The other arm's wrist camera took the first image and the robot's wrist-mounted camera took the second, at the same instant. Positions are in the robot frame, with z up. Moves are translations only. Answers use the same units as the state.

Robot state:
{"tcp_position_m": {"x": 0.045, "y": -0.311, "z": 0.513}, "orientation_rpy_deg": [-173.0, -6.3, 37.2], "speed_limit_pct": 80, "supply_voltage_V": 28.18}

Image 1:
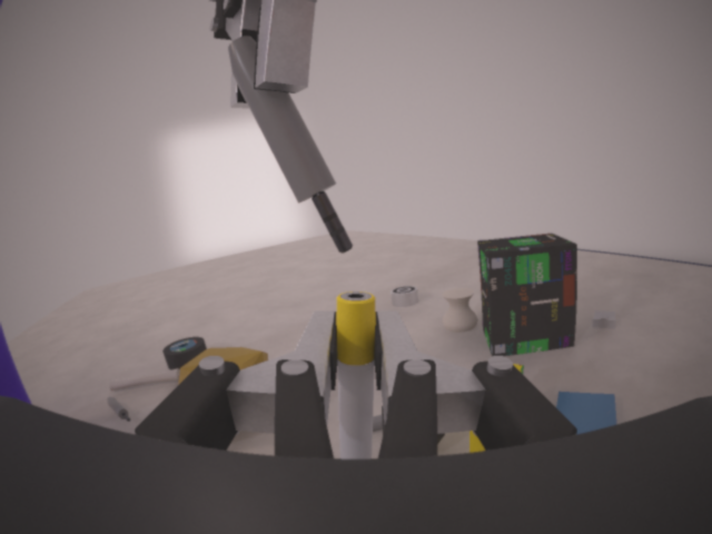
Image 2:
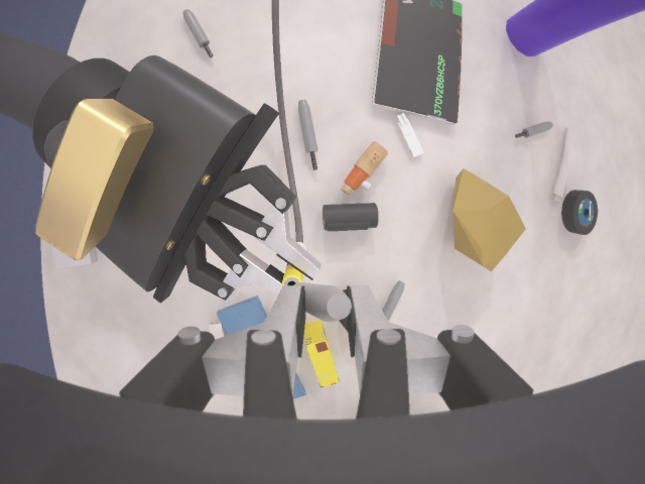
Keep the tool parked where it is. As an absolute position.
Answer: {"x": 0.045, "y": -0.311, "z": 0.513}

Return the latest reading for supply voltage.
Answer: 28.18 V
